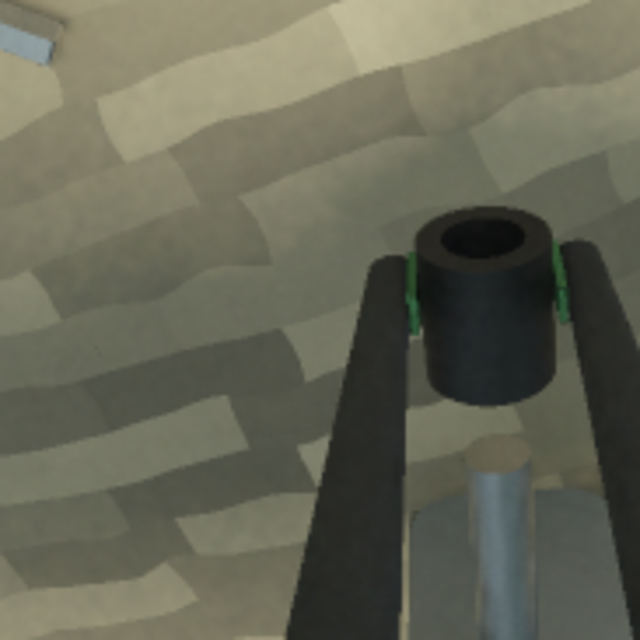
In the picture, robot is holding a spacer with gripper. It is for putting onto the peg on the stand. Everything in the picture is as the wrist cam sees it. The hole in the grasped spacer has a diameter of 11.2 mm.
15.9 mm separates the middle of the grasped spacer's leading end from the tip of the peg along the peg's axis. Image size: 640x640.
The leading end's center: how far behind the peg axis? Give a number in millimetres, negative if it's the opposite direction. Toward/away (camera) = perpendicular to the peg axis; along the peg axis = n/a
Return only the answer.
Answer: -0.6
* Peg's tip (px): (497, 453)
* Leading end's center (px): (491, 370)
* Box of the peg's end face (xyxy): [464, 433, 530, 474]
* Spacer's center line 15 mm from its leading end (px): (485, 279)
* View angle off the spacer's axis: 55 deg
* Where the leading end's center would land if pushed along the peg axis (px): (497, 456)
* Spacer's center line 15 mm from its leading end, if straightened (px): (485, 279)
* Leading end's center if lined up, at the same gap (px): (491, 367)
